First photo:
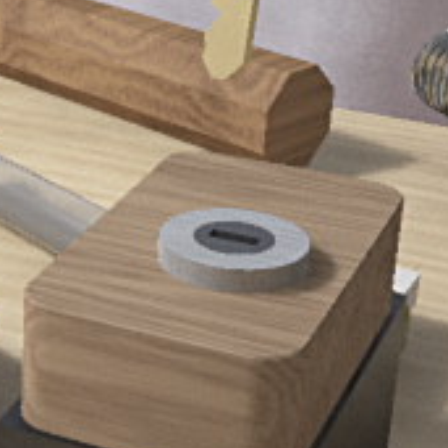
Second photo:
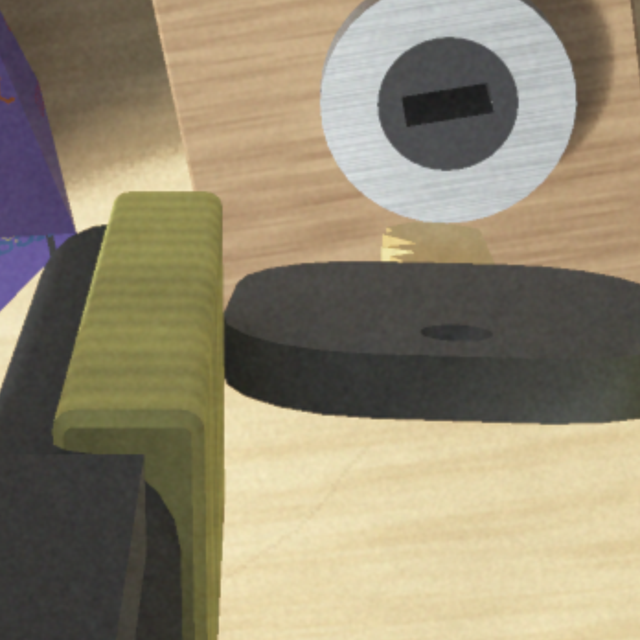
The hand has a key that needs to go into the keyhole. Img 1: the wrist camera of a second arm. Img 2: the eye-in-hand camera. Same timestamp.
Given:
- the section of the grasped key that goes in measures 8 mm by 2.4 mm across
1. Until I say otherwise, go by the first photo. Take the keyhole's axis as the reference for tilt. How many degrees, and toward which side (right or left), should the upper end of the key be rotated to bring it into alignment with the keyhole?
5° to the left
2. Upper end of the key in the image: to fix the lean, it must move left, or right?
left
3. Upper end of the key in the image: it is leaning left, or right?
right
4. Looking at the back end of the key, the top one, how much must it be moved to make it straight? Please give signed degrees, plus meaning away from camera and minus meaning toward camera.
-12°
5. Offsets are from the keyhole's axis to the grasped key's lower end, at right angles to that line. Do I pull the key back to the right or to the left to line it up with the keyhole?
right
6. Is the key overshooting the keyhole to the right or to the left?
left
